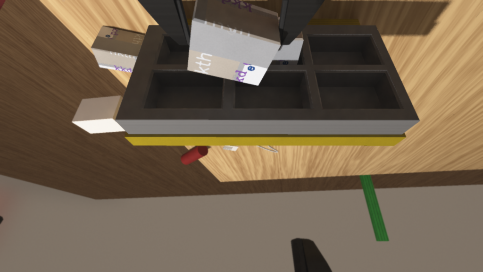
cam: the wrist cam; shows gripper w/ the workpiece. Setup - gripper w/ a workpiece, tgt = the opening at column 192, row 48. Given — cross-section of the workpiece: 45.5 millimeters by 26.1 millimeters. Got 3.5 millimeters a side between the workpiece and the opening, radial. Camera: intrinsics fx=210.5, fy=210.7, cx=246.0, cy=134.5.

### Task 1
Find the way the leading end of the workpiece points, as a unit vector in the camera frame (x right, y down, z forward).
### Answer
[-0.30, 0.42, 0.85]

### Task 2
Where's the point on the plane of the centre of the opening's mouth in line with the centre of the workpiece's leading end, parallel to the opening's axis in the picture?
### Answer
(227,80)

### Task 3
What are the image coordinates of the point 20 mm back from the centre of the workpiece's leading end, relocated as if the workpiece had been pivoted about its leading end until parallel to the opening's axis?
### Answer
(222,37)

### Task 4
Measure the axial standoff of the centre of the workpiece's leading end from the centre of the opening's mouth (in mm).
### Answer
15.4

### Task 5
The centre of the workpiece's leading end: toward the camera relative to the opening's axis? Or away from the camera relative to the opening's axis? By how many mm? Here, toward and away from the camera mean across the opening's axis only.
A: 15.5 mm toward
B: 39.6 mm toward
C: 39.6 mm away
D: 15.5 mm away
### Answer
B

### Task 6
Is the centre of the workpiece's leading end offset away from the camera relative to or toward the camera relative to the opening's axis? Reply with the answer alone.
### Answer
Toward

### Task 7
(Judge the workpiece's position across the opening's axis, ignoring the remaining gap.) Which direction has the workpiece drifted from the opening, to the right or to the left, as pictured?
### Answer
It has drifted to the right.

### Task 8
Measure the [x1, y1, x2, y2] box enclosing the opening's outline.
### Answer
[155, 34, 226, 63]

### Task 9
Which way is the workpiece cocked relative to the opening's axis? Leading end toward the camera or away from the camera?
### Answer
Away

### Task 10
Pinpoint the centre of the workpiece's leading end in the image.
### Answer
(225,63)

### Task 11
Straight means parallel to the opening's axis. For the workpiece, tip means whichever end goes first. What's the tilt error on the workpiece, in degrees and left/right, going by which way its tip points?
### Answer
17° left

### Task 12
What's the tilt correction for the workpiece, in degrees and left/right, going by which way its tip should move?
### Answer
17° right
